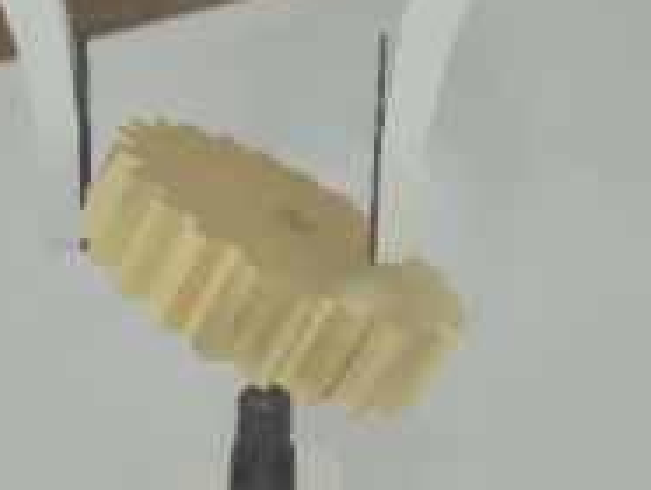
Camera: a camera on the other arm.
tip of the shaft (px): [265, 390]
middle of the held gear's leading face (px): [251, 297]
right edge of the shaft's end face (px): [285, 391]
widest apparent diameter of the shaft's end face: 41 px
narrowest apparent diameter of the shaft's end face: 18 px
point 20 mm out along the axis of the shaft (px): [268, 260]
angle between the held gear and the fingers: 26.9°
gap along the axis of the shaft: 14.4 mm
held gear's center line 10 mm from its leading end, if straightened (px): [252, 229]
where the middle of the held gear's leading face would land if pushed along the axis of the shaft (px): [249, 389]
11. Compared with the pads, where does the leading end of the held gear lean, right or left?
left
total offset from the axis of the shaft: 2.3 mm
